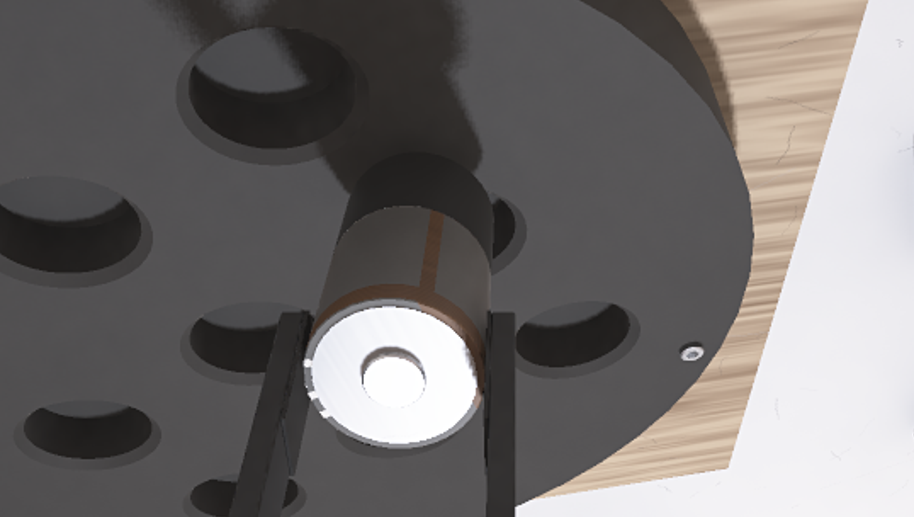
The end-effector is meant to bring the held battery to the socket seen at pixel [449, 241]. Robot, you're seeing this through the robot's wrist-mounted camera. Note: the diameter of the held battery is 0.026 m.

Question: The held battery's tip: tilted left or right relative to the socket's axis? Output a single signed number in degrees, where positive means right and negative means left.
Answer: 8

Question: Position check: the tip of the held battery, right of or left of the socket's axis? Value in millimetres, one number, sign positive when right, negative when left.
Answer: -4.5

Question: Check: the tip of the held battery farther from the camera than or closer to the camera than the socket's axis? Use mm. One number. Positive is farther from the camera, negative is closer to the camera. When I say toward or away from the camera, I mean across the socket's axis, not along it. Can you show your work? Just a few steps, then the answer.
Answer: Tip at [420, 219], socket at [449, 241]
Gap along the axis ≈ 10.5 mm
Pushed straight in, it lands at [413, 175]
Its miss has a component of 70.3 px closer to the camera
Scale that way ≈ 3.44 px/mm
Offset = 70.3 / 3.44 = 20.4 mm
Answer: -20.4

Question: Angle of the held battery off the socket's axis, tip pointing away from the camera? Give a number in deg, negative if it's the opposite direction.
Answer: 25

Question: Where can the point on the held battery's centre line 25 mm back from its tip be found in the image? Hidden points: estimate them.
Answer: [409, 289]

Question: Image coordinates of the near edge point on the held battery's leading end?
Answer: [413, 151]

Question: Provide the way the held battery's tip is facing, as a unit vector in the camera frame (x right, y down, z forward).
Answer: [-0.03, -0.55, 0.83]

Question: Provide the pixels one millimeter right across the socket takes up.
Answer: 5.1

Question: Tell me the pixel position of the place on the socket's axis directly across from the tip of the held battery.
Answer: [456, 283]
